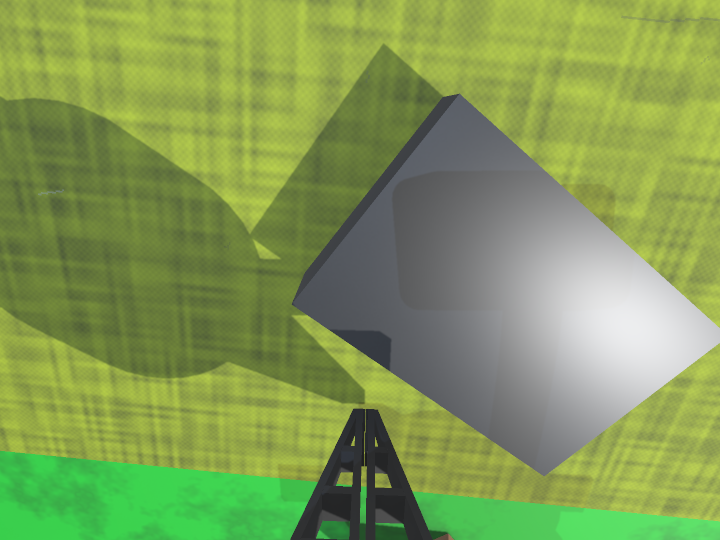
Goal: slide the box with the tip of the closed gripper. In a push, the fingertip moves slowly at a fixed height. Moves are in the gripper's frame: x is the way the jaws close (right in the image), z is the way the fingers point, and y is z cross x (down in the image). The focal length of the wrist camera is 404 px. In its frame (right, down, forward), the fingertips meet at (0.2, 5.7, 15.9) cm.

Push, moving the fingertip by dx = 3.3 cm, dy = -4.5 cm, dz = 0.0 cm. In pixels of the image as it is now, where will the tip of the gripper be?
(460, 317)

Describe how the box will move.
It slides along with almost no turn.

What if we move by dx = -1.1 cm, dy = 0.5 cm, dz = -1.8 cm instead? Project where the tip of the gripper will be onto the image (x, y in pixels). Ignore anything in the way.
(332, 460)

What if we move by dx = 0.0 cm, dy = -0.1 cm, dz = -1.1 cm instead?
(364, 434)

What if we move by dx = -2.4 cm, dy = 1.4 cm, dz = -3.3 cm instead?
(291, 514)

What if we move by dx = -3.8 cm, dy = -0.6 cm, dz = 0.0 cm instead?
(269, 400)

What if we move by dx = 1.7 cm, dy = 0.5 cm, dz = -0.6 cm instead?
(409, 437)
